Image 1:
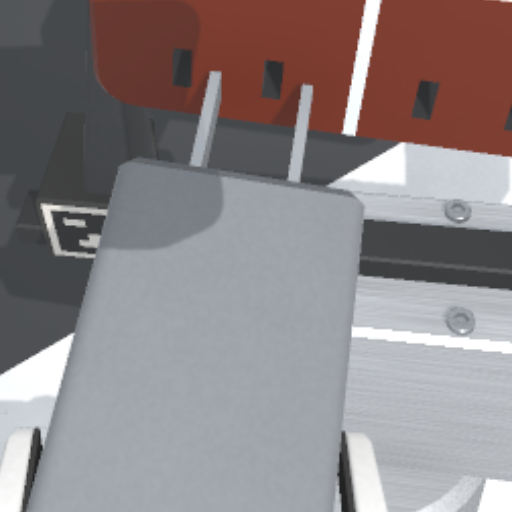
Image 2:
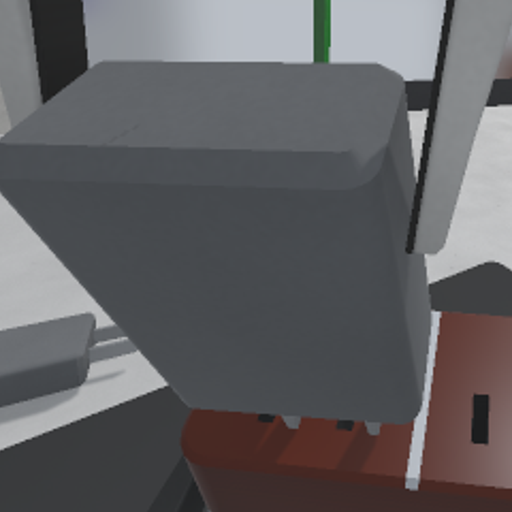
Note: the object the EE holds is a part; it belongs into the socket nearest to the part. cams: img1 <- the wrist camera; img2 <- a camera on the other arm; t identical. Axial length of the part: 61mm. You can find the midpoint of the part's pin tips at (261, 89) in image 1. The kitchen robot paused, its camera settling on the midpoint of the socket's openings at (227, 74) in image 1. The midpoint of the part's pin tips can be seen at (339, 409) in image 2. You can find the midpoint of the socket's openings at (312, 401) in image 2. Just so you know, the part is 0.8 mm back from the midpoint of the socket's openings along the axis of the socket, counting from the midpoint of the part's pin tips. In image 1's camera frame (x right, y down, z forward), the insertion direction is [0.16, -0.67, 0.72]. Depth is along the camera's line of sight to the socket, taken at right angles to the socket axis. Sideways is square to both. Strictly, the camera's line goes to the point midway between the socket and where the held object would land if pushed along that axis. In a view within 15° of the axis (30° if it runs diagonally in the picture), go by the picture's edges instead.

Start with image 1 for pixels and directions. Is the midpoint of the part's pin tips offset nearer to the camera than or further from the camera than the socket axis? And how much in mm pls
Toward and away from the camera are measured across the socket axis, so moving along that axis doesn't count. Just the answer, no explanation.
further, 0.9 mm

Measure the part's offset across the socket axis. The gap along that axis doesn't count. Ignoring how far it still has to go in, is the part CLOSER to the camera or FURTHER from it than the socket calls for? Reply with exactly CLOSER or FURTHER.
FURTHER

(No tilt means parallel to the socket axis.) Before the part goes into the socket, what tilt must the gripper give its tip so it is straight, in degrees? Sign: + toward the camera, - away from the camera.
-10°

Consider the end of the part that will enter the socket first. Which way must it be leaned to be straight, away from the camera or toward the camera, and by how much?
Away from the camera, 10°

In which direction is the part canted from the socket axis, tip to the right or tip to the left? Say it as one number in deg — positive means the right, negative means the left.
1

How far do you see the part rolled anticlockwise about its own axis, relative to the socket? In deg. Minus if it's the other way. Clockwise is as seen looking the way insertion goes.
0
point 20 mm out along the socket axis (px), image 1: (204, 186)
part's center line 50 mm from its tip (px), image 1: (192, 461)
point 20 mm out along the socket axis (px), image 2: (294, 317)
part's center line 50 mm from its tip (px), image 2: (246, 192)
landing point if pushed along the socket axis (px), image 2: (339, 412)
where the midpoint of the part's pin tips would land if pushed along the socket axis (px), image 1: (262, 85)
